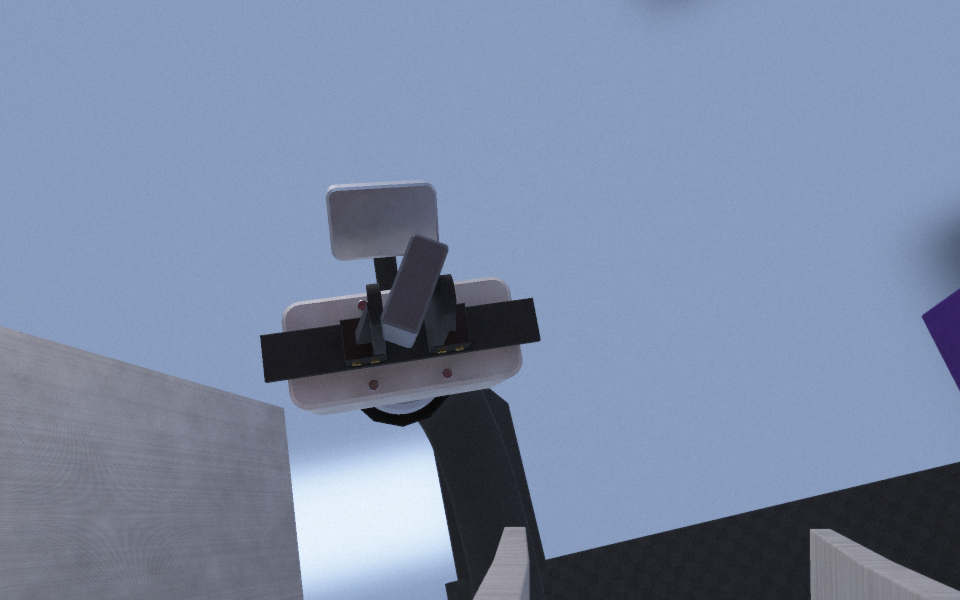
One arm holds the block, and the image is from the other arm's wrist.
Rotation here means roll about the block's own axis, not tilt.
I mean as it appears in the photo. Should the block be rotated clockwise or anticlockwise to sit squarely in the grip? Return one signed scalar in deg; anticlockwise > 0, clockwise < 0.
28
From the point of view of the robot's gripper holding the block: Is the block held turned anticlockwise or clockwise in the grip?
anticlockwise
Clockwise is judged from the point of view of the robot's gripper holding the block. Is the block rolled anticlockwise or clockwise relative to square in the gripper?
anticlockwise
